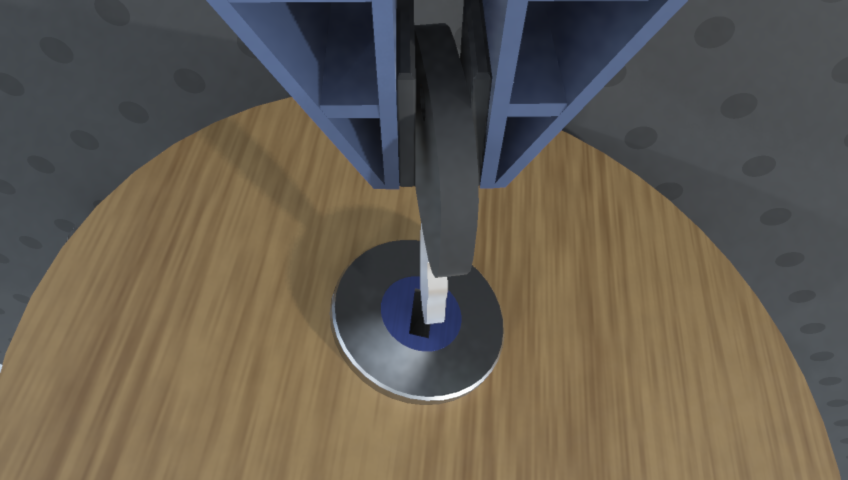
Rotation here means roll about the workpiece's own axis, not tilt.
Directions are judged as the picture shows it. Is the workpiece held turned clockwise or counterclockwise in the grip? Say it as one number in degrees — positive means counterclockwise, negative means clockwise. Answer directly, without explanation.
7
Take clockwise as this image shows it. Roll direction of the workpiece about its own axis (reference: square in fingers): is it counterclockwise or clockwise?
Counterclockwise
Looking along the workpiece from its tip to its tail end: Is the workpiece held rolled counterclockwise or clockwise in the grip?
Clockwise
